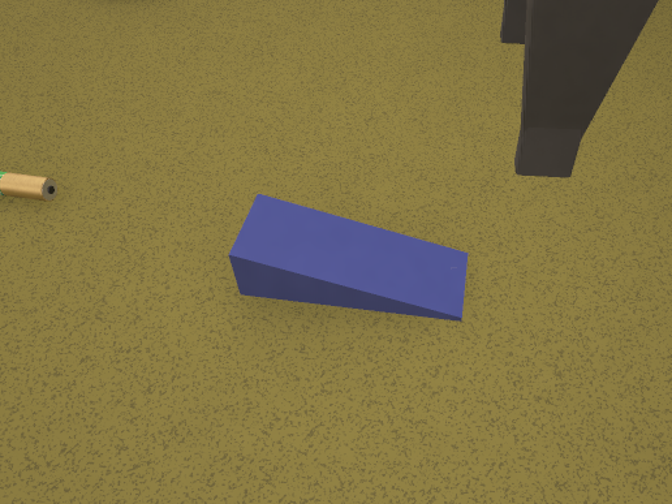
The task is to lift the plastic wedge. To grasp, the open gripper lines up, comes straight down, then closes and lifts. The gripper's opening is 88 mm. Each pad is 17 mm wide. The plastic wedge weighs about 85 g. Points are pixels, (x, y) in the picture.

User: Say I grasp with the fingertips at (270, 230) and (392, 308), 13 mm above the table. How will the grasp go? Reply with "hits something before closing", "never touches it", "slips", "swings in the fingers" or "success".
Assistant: hits something before closing
